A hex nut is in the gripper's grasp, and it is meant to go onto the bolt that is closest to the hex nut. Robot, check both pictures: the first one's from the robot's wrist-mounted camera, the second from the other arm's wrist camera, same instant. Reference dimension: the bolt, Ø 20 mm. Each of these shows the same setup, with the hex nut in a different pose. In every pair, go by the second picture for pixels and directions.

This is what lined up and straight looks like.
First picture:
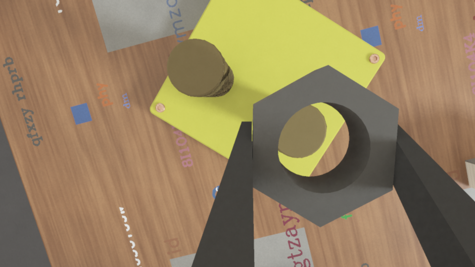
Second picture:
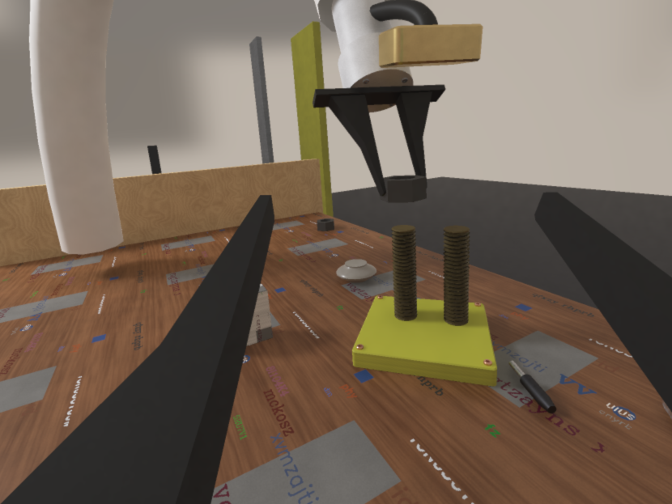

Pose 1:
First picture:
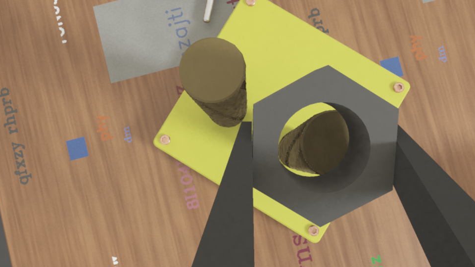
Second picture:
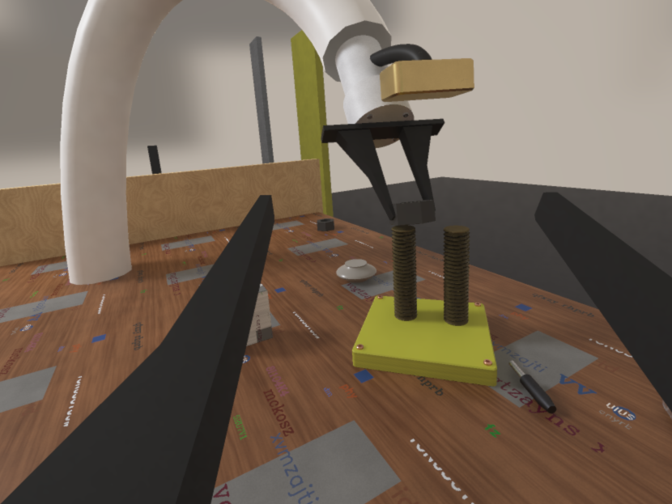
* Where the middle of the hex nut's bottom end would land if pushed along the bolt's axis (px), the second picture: x=412, y=226
